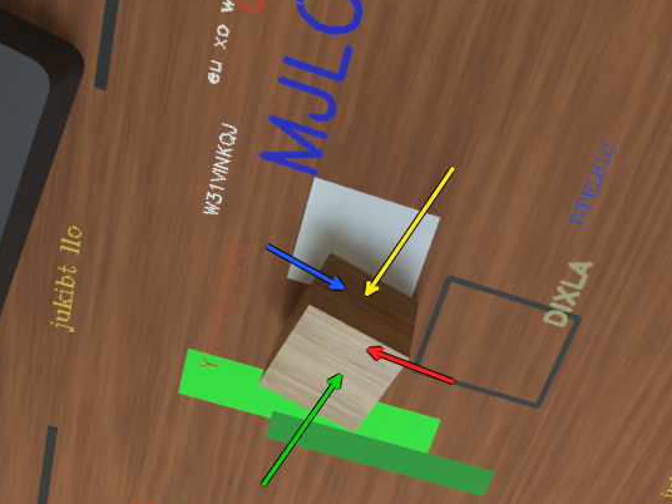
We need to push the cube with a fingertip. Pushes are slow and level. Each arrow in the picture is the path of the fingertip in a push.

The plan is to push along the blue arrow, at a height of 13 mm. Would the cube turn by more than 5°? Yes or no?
Yes
